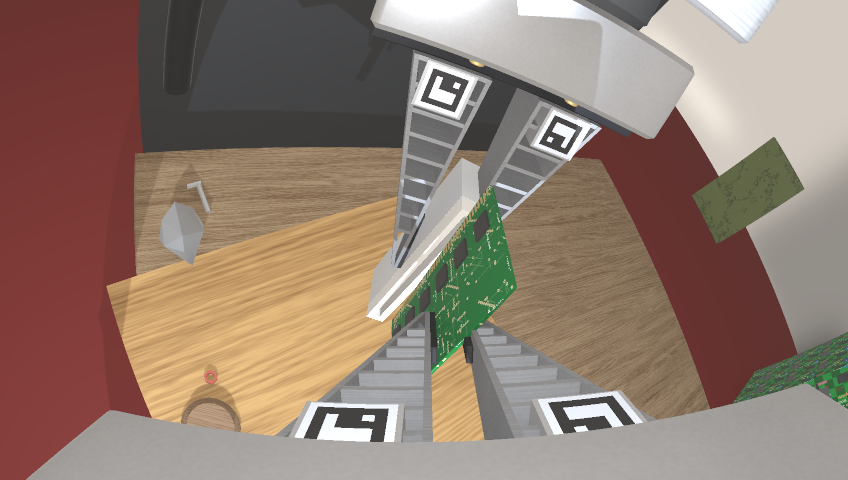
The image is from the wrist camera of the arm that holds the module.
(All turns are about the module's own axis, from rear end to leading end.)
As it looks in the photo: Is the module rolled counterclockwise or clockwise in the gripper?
clockwise

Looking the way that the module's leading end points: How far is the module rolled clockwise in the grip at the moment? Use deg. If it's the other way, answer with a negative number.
27.5

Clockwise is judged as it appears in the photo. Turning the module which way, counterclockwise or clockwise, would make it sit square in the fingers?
counterclockwise

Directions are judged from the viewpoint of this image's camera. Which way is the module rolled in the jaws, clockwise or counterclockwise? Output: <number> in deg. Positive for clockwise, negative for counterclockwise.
27.5
